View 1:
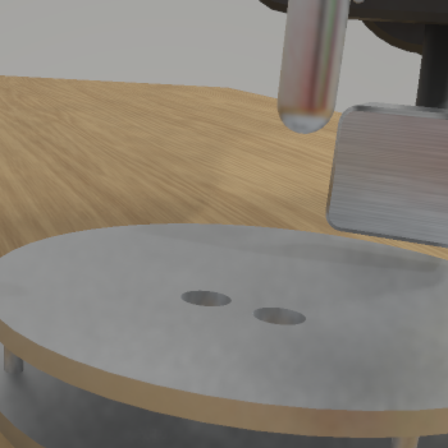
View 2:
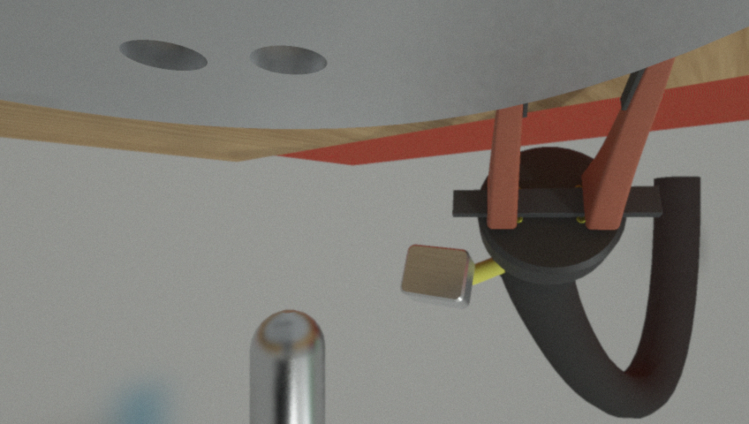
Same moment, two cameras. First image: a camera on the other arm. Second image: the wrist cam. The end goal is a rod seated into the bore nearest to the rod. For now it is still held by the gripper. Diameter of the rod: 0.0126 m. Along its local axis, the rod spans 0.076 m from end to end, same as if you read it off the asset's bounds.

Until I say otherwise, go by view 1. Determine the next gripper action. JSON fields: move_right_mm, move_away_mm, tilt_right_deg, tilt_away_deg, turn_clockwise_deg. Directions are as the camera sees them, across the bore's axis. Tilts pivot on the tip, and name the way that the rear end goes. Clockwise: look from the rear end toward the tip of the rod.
{"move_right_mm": 0.1, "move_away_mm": 0.1, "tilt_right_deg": 0, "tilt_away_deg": 0, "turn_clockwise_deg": 0}
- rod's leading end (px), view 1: (302, 133)
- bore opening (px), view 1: (279, 315)
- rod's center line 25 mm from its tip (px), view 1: (318, 7)
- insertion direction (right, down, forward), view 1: [-0.07, 0.91, 0.40]
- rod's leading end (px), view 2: (288, 311)
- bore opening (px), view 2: (289, 61)
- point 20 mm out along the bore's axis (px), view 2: (288, 179)
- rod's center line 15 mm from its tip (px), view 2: (288, 399)
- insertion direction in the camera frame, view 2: [0.00, -1.00, 0.01]
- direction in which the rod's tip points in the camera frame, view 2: [0.00, -1.00, 0.00]
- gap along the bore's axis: 42.4 mm
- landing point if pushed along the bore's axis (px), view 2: (288, 61)
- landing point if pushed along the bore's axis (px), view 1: (278, 315)
